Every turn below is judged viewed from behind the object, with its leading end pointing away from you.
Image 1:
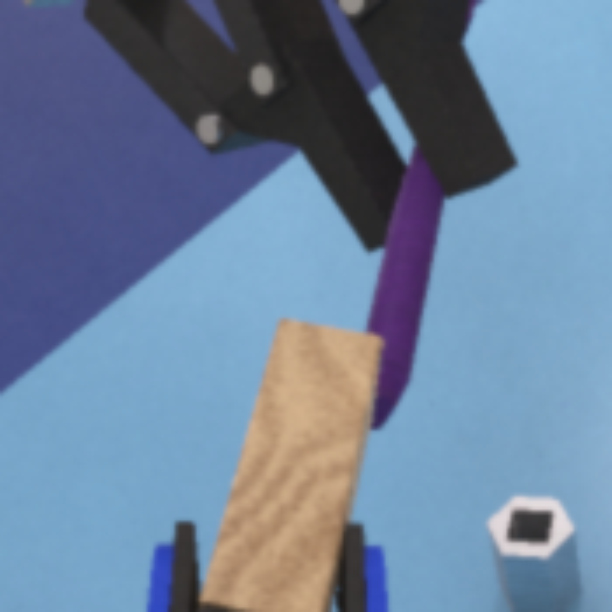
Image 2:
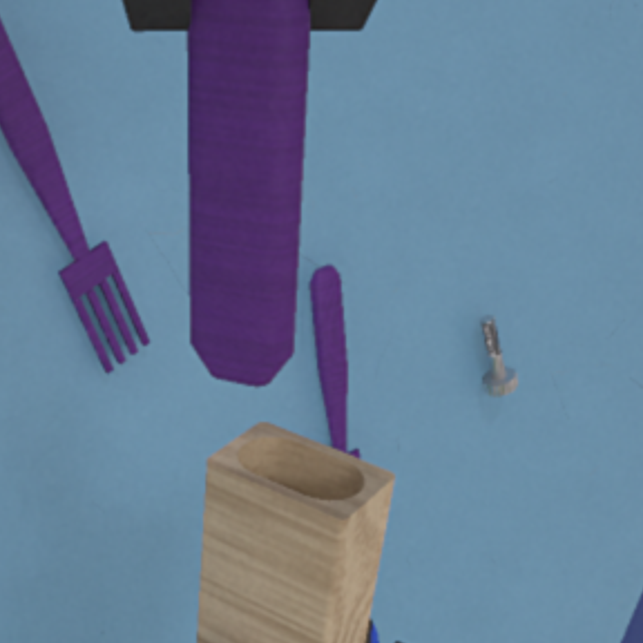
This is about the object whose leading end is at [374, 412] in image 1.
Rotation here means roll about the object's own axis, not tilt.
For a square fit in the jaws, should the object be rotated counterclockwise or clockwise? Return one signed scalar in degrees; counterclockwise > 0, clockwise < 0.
26
